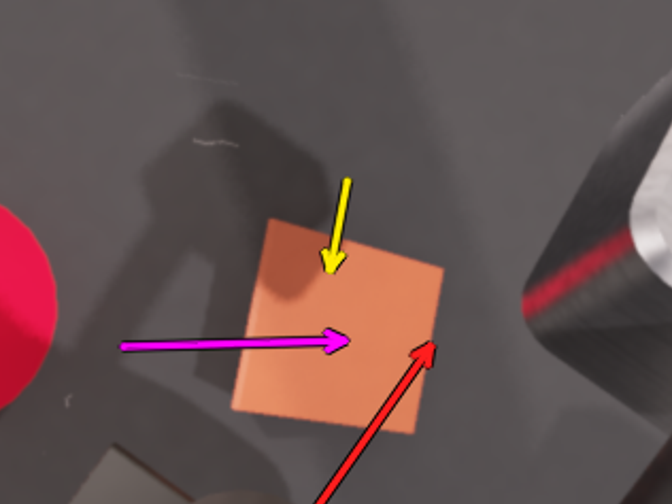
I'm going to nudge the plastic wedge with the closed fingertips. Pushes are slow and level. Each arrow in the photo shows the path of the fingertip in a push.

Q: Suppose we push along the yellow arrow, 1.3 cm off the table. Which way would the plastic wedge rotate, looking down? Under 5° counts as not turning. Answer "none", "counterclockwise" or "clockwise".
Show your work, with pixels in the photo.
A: The push goes from (347, 180) to (330, 269).
In the photo, it goes mostly down.
The center of mass is at (318, 328).
The push's line passes through the center of mass.
Pushing down, through the center of mass, slides it with almost no turn.
Answer: none
